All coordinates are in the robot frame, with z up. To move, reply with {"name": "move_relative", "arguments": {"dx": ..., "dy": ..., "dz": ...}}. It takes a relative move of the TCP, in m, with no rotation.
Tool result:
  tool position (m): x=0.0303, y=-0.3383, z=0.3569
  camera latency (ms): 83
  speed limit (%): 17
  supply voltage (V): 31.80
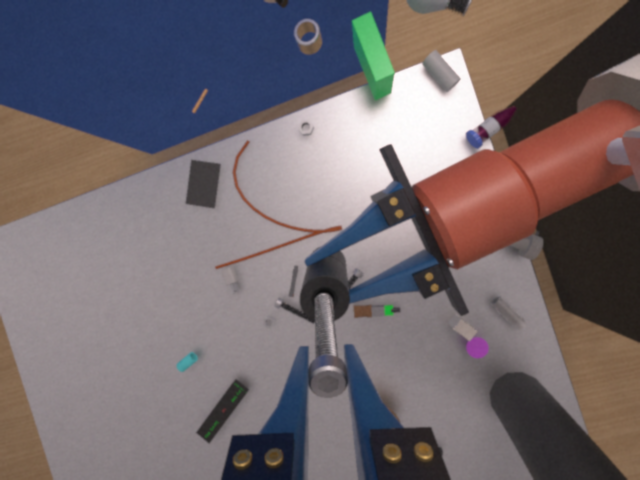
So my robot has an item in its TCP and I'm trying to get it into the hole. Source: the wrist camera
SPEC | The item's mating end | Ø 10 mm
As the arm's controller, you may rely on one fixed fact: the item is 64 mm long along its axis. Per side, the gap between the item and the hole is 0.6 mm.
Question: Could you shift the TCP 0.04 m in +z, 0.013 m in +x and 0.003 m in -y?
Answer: {"name": "move_relative", "arguments": {"dx": 0.0130, "dy": -0.0030, "dz": 0.0400}}
